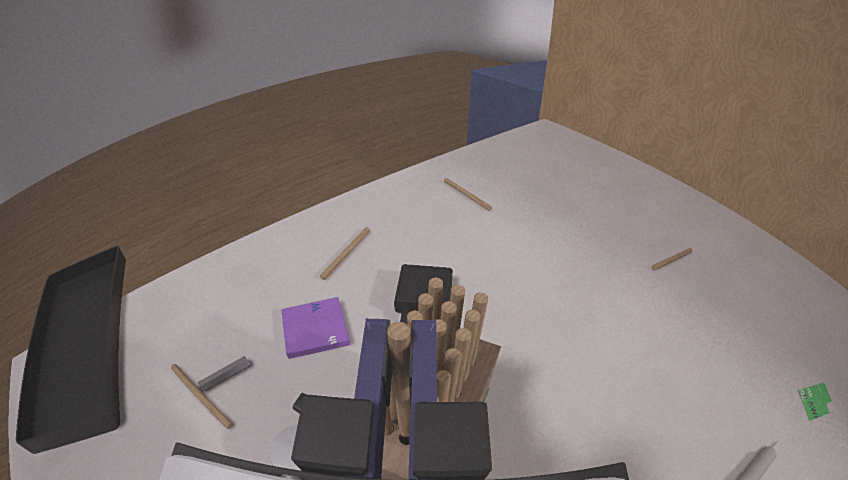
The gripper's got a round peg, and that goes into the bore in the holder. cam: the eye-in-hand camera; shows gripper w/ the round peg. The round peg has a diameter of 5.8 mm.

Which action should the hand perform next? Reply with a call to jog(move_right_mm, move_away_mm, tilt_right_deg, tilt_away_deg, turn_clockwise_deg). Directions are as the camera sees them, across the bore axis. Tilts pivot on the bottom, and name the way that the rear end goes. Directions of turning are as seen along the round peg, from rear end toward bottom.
jog(-0.2, 0.0, 0, 0, 0)
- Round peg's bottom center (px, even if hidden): (406, 430)
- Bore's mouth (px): (406, 437)
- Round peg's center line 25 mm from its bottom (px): (404, 406)
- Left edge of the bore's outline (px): (398, 438)
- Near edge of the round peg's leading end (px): (406, 435)
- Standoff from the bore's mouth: 8.7 mm
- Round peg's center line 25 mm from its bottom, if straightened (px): (404, 406)
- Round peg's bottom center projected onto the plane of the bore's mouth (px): (407, 437)
